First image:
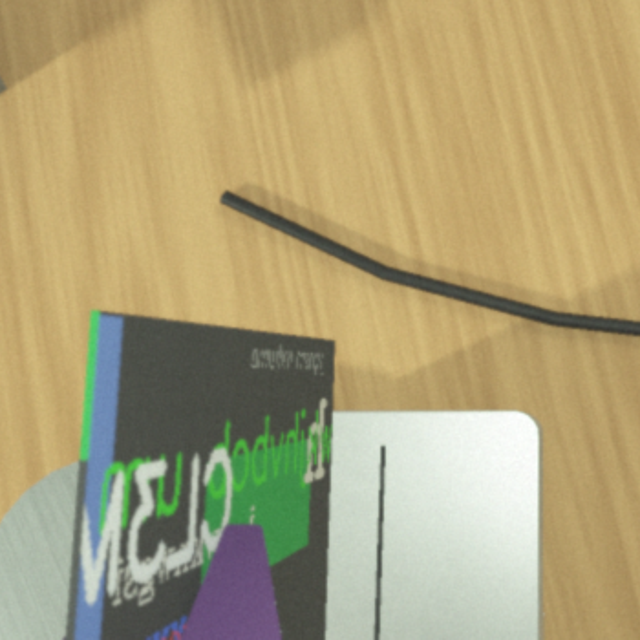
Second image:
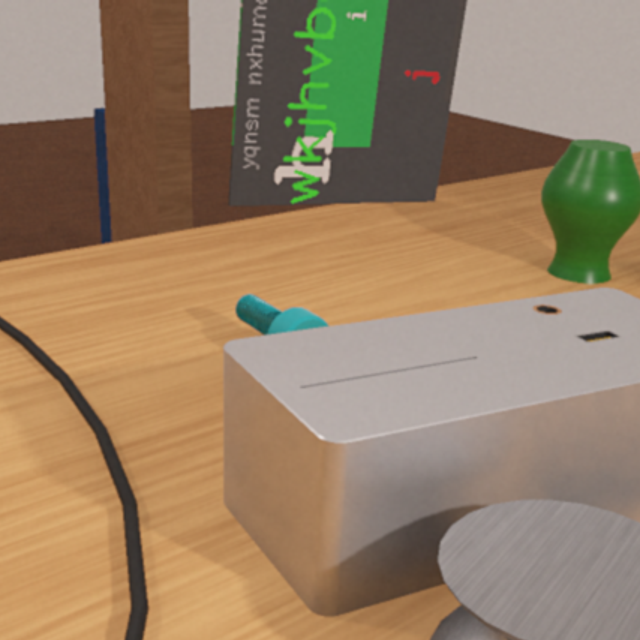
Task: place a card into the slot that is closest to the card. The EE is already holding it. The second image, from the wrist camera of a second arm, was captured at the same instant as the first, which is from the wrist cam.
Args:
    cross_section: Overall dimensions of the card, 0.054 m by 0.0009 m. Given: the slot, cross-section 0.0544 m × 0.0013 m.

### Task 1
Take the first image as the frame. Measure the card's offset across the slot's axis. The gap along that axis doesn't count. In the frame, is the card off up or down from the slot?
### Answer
up

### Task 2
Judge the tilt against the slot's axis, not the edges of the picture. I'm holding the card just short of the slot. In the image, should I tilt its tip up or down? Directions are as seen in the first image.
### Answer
Down

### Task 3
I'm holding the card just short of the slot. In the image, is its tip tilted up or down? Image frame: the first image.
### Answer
Up

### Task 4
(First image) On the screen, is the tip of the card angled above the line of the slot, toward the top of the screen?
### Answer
Yes

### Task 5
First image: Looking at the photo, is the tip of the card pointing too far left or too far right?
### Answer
It's pointing too far right.

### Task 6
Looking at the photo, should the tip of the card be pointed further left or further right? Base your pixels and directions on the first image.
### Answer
It should be pointed further left.

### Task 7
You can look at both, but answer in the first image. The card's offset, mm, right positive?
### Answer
-1.3 mm

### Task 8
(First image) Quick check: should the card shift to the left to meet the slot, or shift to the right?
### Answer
It should shift to the right.

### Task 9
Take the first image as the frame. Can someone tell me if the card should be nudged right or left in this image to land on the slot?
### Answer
It should be nudged right.
